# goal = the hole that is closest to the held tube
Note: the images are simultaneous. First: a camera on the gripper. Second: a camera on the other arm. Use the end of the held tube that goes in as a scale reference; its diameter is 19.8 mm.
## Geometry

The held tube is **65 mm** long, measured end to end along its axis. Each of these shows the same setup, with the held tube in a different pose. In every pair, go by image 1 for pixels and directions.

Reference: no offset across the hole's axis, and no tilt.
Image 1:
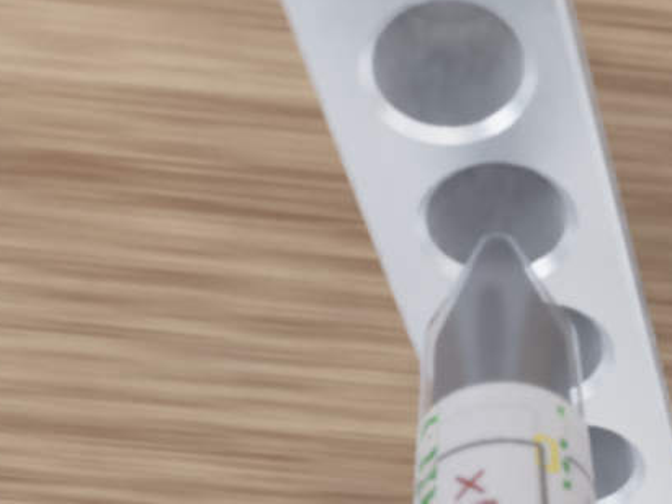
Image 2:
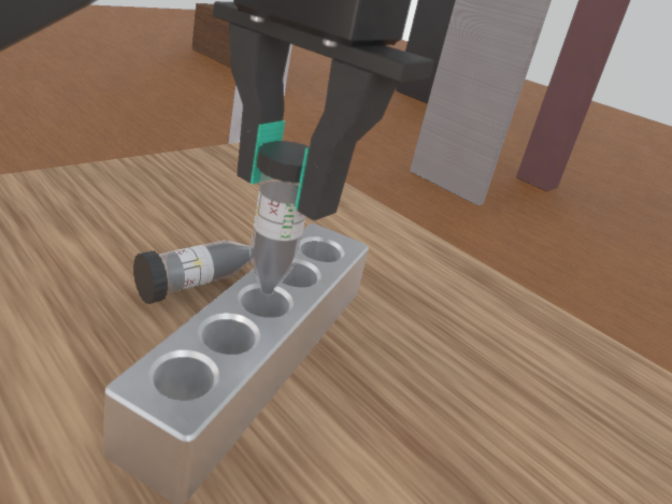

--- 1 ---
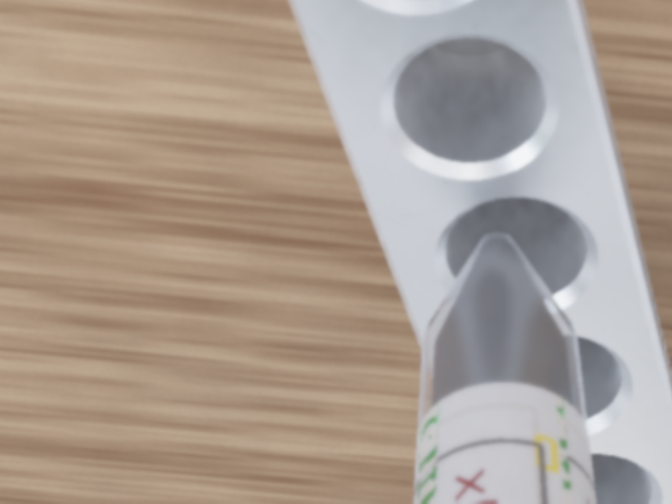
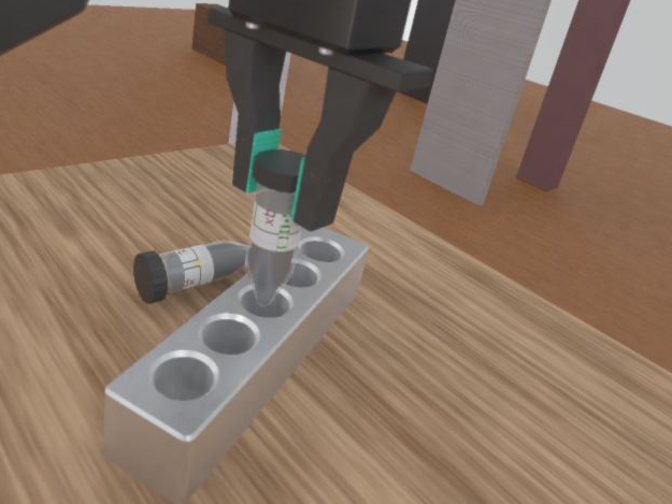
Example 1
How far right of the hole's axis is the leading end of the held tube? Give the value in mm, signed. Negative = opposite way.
-2.7
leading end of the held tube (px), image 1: (497, 245)
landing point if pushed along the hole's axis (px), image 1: (496, 234)
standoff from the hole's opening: 2.1 mm

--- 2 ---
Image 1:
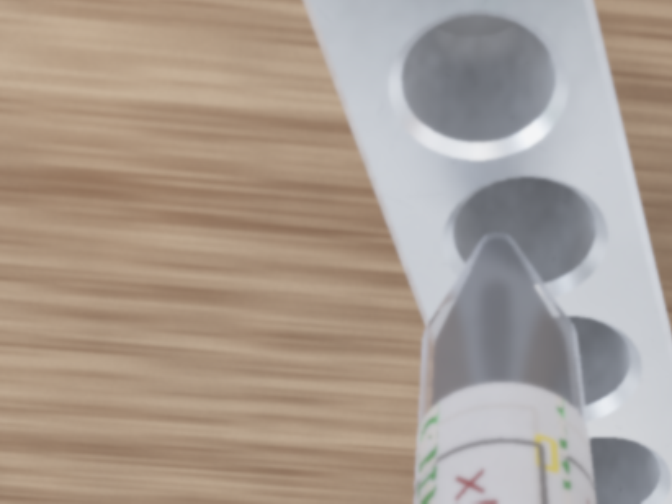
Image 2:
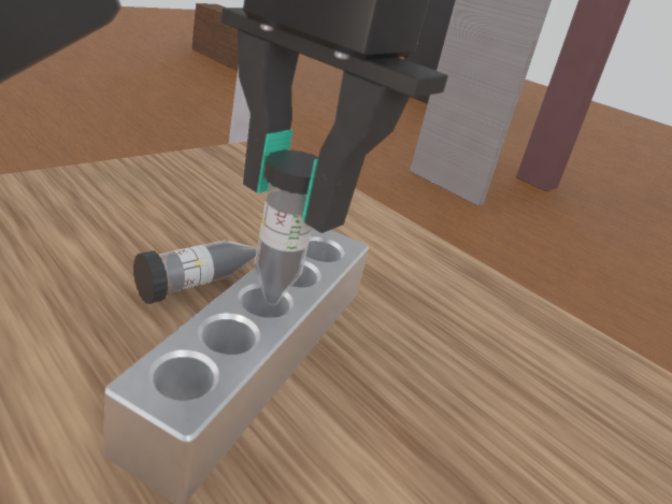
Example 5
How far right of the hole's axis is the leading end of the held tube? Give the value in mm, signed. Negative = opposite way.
-4.1
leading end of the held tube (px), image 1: (497, 245)
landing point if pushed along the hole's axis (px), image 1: (496, 235)
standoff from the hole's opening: 2.0 mm

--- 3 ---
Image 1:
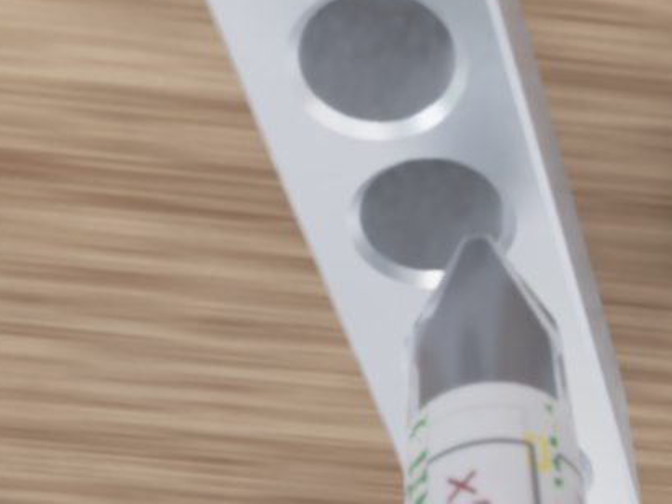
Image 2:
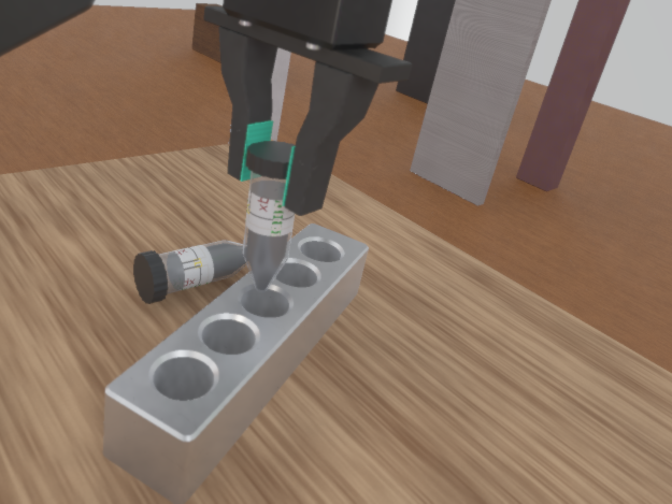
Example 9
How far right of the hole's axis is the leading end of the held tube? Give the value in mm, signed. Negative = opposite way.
6.6
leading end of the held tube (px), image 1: (477, 245)
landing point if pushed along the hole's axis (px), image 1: (477, 244)
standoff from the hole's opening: 0.3 mm
